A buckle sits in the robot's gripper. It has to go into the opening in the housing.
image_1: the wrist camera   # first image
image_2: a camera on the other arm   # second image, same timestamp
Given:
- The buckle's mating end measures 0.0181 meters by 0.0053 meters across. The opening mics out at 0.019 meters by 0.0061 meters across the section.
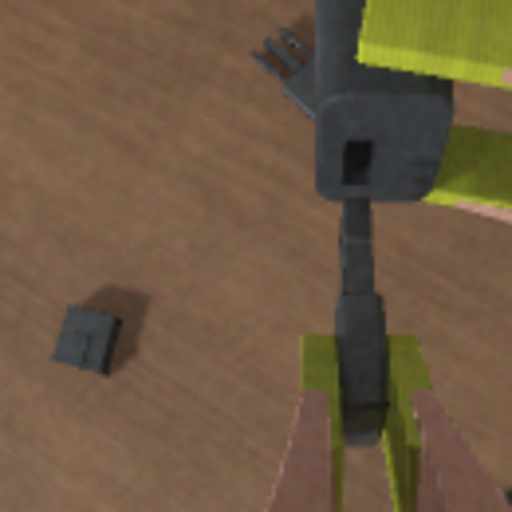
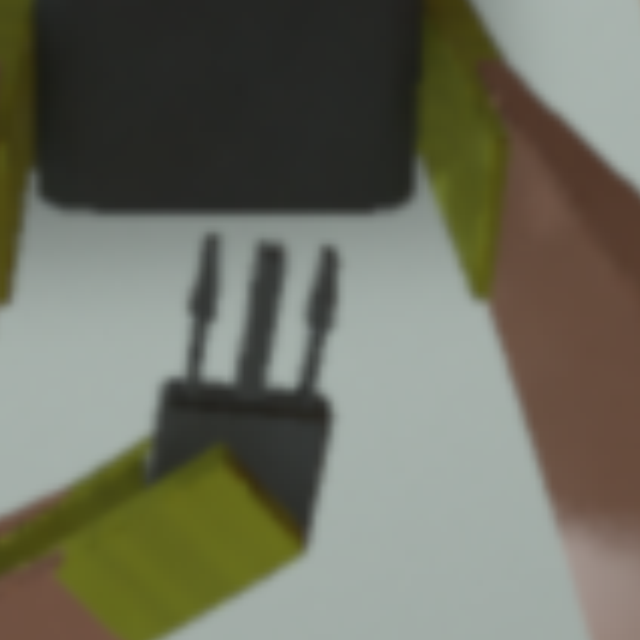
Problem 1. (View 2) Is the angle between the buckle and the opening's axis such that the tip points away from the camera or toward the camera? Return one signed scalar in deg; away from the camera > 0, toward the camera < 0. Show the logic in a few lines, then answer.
Tip at (272, 247)
20 mm back along its center line: (248, 390)
If it were straight, that would be at (266, 390)
The difference has a component of 1.1 px toward the camera
At about 3.5 px/mm, that's 1.1 / 3.5 = 0.3 mm
Its tail end leans asin(0.3 / 20) = 1° that way, so its tip points away from the camera
Final answer: +1
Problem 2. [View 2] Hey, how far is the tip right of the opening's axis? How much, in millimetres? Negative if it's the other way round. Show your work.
Tip at (272, 247), opening at (248, 171)
Gap along the axis ≈ 10.2 mm
Pushed straight in, it lands at (274, 169)
Its miss has a component of 26.4 px right
Scale that way ≈ 8.38 px/mm
Offset = 26.4 / 8.38 = 3.2 mm
Final answer: +3.2
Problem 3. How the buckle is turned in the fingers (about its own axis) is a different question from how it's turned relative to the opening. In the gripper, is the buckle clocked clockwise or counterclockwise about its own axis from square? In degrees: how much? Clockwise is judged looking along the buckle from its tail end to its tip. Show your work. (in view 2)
Across its tip, its midline runs from (205, 240) to (337, 253)
Square in the fingers, that would run from (205, 240) to (337, 253)
So it's rolled about 0°
Final answer: 0°
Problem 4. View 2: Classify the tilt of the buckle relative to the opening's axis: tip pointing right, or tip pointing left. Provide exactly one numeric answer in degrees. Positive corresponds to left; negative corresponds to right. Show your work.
Tip at (272, 247)
20 mm back along its center line: (248, 390)
If it were straight, that would be at (266, 390)
The difference has a component of 18.4 px left
At about 7.97 px/mm, that's 18.4 / 7.97 = 2.3 mm
Its tail end leans asin(2.3 / 20) = 7° that way, so its tip points right
Final answer: -7
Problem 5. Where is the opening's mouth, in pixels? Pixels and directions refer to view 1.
(358, 164)
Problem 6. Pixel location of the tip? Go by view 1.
(354, 218)
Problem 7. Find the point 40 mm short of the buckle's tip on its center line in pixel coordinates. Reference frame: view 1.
(360, 418)
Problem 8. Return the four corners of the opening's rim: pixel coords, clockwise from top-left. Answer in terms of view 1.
(344, 139), (377, 140), (371, 186), (340, 185)
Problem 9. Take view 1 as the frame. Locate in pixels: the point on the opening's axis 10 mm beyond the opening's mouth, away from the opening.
(359, 211)
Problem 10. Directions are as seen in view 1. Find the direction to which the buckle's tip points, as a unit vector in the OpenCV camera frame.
[-0.01, -0.87, 0.50]
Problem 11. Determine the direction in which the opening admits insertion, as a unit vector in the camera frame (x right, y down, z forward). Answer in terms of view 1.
[0.00, -0.92, 0.40]
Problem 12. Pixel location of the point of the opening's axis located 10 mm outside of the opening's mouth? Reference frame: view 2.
(246, 248)
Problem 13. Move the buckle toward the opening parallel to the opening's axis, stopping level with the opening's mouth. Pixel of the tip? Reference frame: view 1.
(353, 171)
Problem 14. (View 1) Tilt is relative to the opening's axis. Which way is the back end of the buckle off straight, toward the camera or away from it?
Toward the camera, by 7°.
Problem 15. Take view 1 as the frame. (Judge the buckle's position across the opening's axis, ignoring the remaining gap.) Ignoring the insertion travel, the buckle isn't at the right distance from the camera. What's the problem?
It's too far from the camera.
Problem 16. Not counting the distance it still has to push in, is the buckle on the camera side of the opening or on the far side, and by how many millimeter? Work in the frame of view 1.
On the far side, 3.2 mm.
